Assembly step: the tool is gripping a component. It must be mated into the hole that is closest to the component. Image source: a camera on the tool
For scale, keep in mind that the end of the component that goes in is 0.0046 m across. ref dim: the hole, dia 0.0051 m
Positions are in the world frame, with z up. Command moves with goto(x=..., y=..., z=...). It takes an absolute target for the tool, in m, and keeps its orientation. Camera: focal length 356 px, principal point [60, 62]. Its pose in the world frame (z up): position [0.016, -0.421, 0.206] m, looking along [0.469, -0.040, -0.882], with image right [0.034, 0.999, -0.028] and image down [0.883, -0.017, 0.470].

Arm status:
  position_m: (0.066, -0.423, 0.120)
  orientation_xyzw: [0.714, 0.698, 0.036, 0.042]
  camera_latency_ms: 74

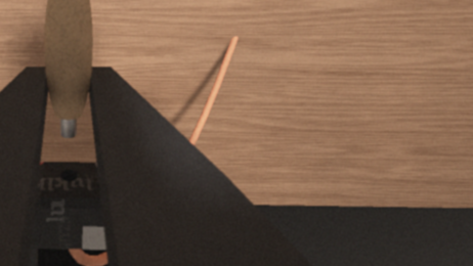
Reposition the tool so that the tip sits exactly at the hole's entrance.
goto(x=0.077, y=-0.423, z=0.124)

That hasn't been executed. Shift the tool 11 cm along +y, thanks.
goto(x=0.066, y=-0.313, z=0.120)
